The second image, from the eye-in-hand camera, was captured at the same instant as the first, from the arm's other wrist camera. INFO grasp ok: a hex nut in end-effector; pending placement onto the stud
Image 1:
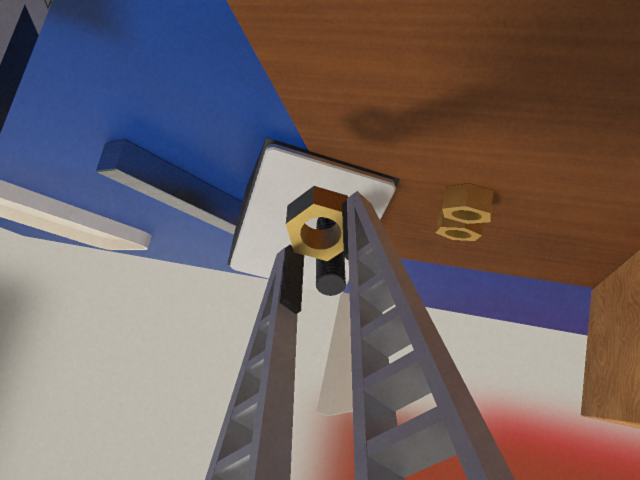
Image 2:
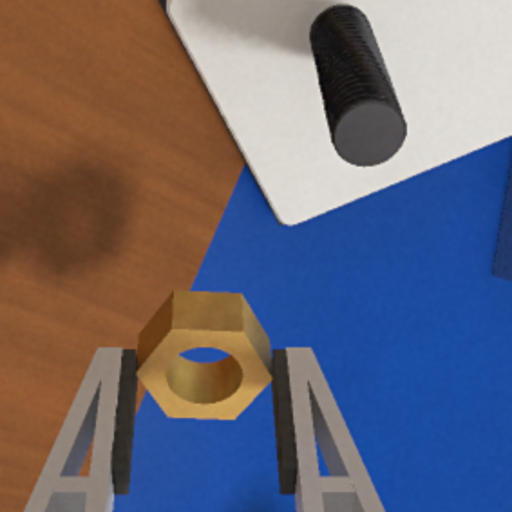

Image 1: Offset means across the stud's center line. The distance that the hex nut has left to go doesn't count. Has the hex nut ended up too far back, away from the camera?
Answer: No
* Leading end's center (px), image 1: (320, 214)
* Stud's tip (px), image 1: (330, 285)
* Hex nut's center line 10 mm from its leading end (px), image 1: (320, 233)
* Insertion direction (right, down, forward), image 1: [0.00, -0.62, 0.78]
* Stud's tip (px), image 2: (369, 135)
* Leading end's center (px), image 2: (204, 335)
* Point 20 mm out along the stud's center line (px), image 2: (389, 203)
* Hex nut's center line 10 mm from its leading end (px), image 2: (204, 375)
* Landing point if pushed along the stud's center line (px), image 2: (204, 297)
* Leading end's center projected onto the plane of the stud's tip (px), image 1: (320, 196)
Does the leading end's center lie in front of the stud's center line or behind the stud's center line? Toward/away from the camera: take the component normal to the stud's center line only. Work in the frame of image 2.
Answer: Behind
